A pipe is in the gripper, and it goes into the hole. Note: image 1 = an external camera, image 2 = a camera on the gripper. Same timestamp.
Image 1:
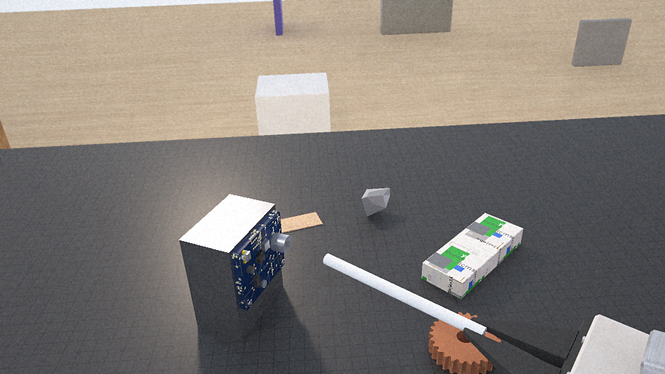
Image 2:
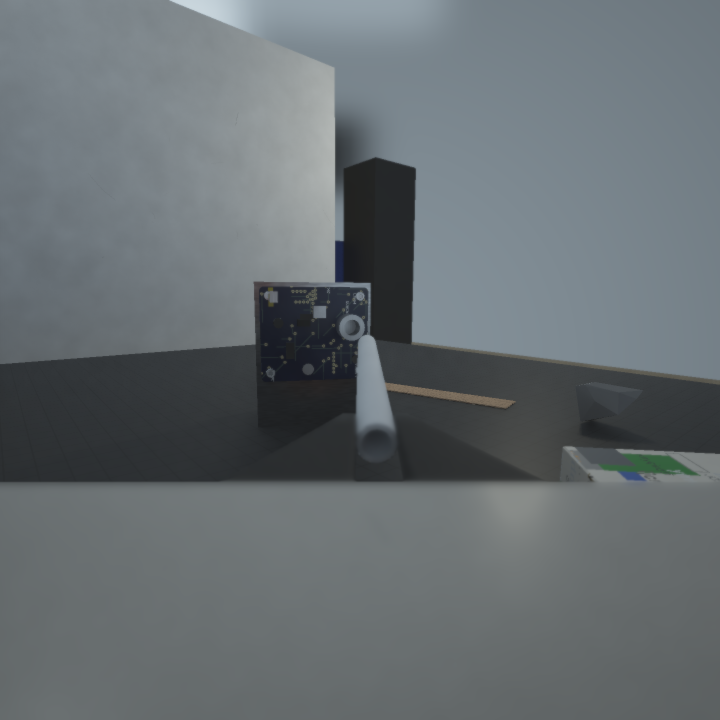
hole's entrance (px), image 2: [352, 327]
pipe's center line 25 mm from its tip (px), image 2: [367, 352]
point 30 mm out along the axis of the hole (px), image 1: [321, 252]
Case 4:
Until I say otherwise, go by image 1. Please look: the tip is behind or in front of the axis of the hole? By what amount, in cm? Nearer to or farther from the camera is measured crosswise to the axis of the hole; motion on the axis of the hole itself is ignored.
behind, 0.4 cm
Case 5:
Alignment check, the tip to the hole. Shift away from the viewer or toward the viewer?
toward
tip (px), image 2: [366, 343]
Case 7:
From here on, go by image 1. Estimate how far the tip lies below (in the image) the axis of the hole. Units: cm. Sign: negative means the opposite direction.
0.4
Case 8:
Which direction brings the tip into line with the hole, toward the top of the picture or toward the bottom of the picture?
up
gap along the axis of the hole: 3.4 cm
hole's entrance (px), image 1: [287, 244]
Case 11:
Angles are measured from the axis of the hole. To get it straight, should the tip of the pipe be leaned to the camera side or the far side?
Lean it 8° to the camera side.
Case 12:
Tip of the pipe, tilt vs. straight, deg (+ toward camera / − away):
-8°
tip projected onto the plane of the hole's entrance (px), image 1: [288, 249]
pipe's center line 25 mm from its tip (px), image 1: [351, 270]
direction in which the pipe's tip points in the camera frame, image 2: [0.00, -0.19, 0.98]
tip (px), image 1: [326, 258]
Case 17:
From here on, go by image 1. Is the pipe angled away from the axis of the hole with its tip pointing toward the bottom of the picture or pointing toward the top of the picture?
up
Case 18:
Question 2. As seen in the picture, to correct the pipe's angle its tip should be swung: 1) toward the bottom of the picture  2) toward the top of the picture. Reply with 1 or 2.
1
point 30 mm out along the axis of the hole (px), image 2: [364, 332]
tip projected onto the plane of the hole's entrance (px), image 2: [352, 337]
